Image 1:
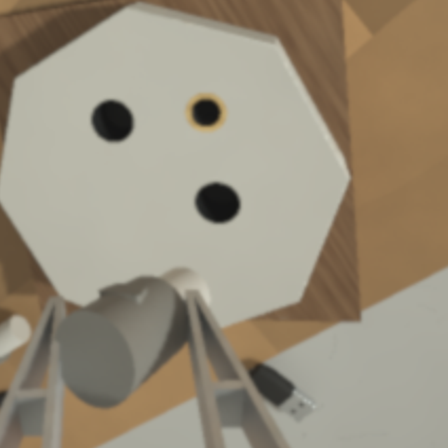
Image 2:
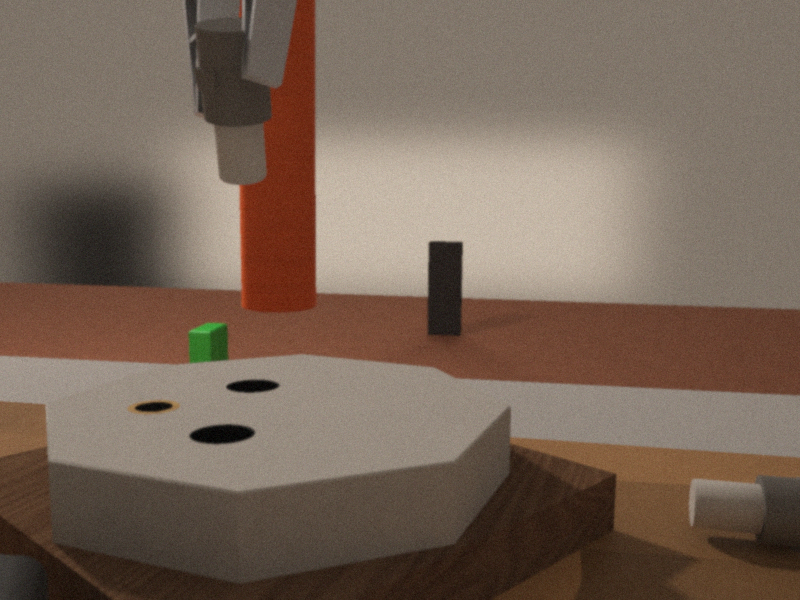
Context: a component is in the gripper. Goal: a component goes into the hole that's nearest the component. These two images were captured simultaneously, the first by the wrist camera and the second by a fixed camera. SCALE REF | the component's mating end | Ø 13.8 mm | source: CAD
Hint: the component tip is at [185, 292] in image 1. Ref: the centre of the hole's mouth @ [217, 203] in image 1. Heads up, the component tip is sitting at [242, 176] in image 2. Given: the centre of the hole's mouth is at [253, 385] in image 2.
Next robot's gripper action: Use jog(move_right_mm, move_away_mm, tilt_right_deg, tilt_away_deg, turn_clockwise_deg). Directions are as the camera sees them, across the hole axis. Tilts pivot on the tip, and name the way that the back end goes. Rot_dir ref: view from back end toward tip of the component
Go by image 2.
jog(1.8, 3.2, 3, 20, 0)
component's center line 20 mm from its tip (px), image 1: [148, 319]
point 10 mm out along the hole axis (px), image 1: [214, 215]
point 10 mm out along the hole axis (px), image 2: [252, 354]
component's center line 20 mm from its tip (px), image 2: [237, 109]
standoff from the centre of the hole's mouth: 64.0 mm
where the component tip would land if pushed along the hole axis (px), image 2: [247, 388]
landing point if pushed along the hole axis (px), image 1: [212, 195]
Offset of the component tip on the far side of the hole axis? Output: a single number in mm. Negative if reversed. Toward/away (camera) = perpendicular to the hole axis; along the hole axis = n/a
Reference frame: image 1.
-2.6
